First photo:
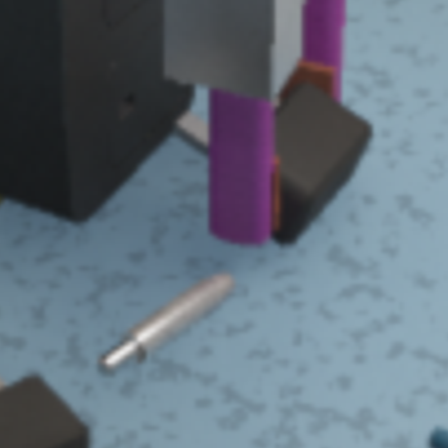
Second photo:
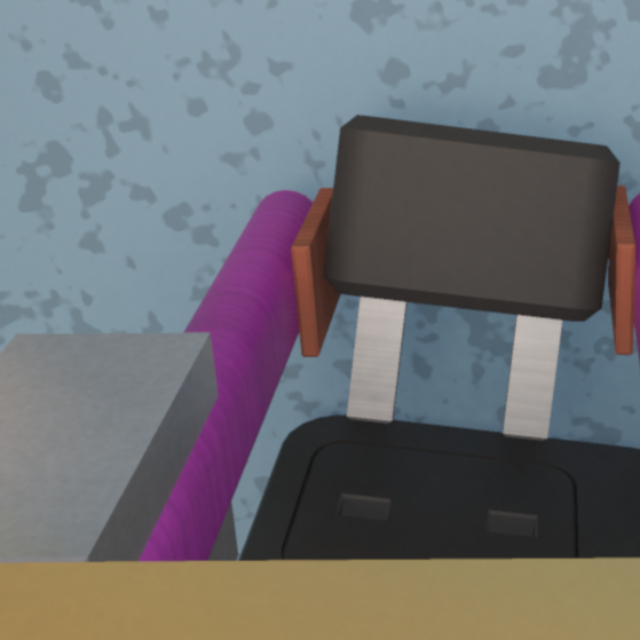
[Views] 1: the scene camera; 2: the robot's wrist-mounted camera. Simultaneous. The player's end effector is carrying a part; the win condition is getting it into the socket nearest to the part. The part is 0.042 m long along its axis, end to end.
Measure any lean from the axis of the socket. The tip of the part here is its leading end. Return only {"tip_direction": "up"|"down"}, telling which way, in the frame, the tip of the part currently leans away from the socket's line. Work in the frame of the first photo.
{"tip_direction": "up"}
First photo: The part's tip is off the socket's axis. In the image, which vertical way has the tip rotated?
Up
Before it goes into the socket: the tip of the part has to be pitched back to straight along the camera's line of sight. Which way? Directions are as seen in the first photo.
Away from the lens
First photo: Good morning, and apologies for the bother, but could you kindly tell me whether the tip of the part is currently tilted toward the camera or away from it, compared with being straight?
Toward
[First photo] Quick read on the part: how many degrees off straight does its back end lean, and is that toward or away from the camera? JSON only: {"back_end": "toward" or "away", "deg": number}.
{"back_end": "away", "deg": 13}
